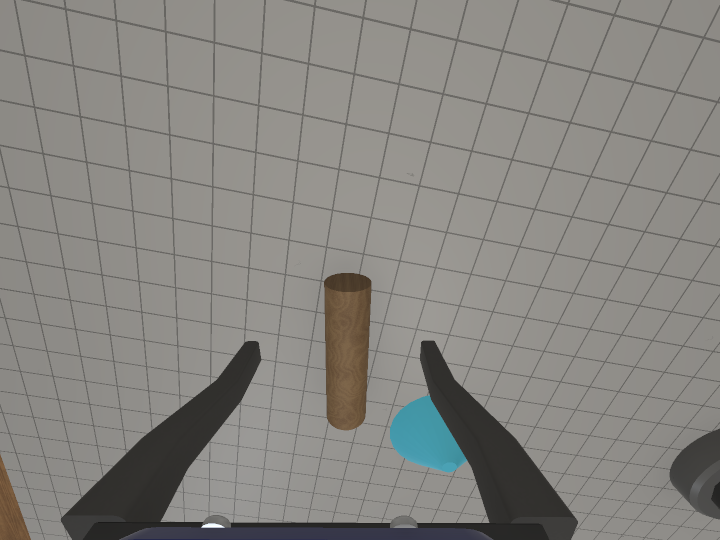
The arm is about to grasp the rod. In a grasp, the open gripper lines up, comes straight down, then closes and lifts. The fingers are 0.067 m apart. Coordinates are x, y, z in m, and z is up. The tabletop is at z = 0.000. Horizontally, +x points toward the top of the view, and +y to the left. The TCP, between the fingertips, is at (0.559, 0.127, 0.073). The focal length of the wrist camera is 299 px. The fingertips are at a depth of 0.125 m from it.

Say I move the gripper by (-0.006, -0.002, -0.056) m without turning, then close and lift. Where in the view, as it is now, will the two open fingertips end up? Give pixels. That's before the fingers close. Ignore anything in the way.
(294, 302) and (406, 301)

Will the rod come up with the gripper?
Yes.
